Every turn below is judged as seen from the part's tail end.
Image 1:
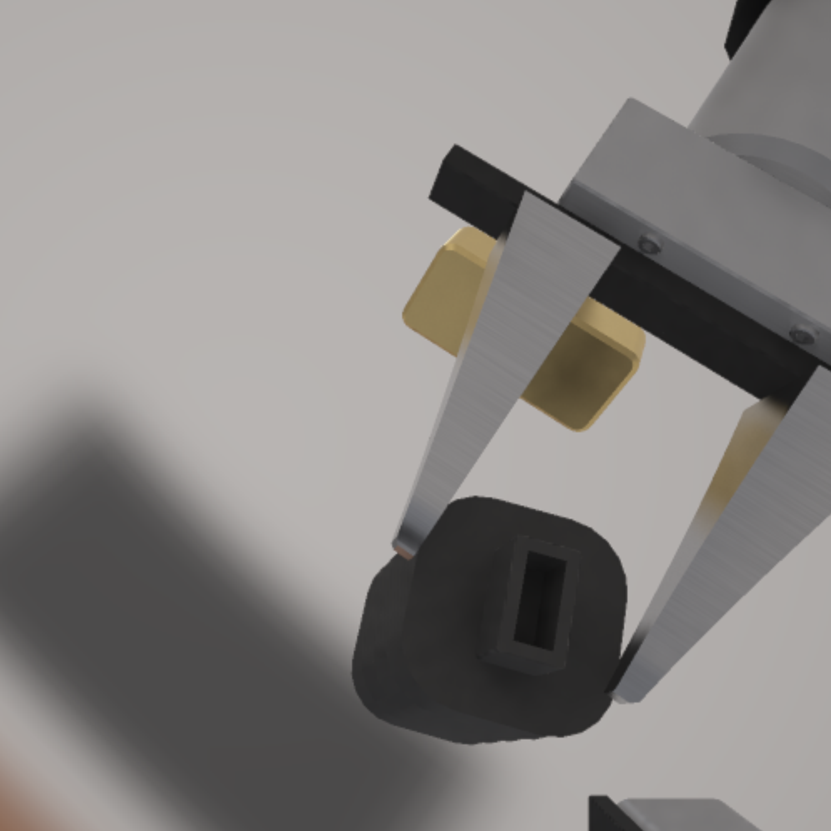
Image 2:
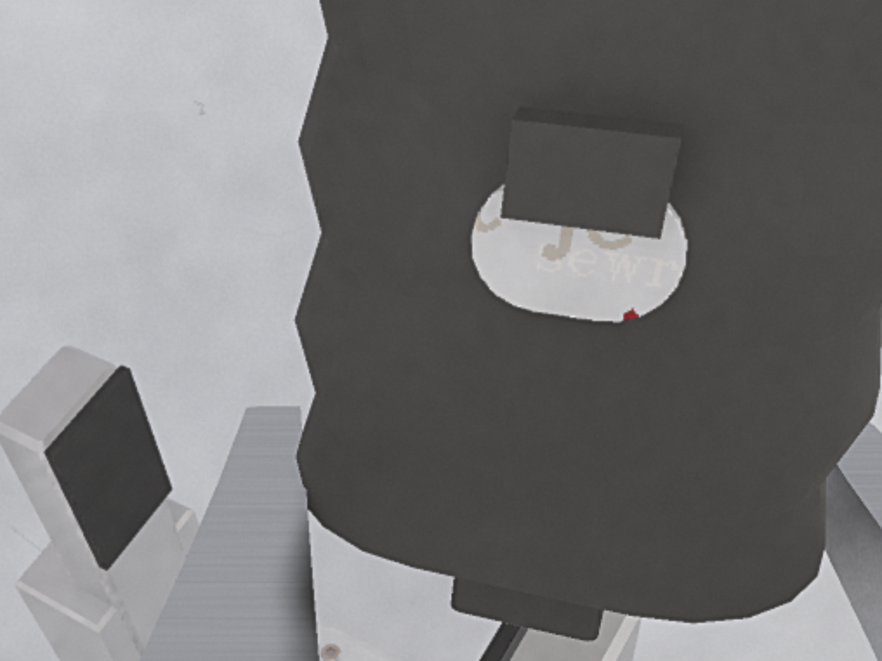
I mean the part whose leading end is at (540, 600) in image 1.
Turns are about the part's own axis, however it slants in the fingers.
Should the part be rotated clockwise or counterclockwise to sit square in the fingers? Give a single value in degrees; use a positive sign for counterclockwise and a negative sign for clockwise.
20
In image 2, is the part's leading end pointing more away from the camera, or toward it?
Away
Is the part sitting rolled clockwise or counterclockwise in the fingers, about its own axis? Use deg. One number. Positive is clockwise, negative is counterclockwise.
20
